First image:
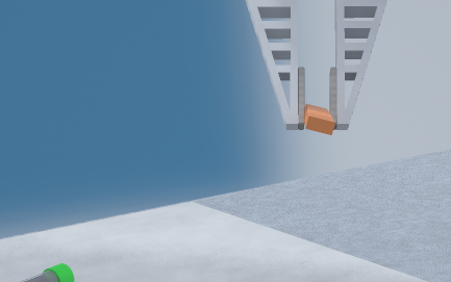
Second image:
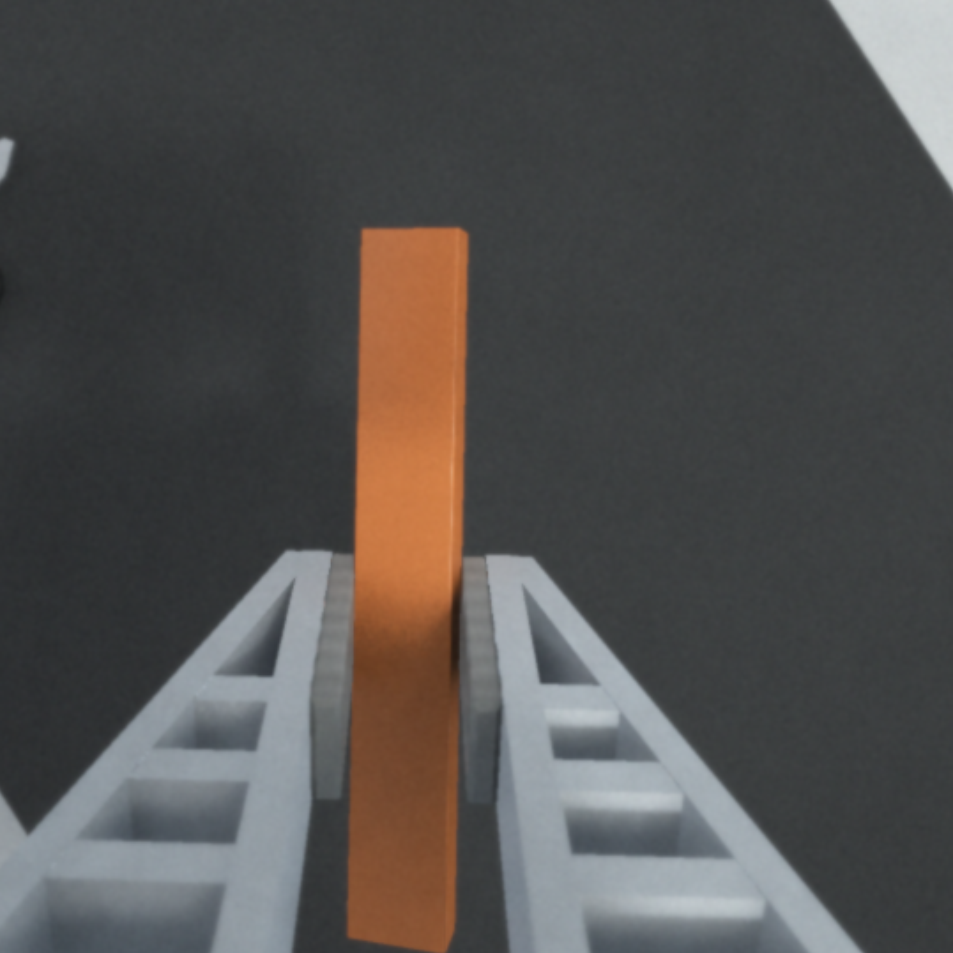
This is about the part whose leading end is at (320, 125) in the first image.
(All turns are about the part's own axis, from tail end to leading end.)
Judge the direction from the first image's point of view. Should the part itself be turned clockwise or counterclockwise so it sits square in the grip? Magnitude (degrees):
counterclockwise, 14.1°
